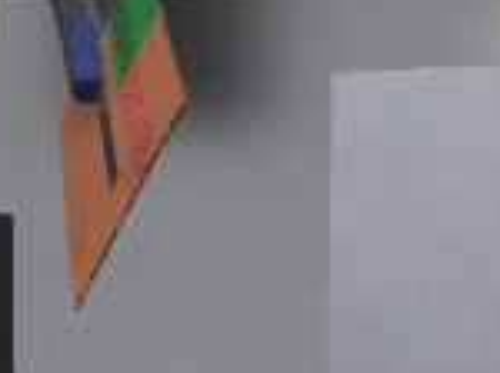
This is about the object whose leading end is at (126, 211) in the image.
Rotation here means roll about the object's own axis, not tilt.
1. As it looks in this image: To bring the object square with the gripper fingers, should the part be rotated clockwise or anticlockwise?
anticlockwise
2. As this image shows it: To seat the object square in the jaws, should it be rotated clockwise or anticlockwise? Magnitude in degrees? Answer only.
anticlockwise, 20 deg
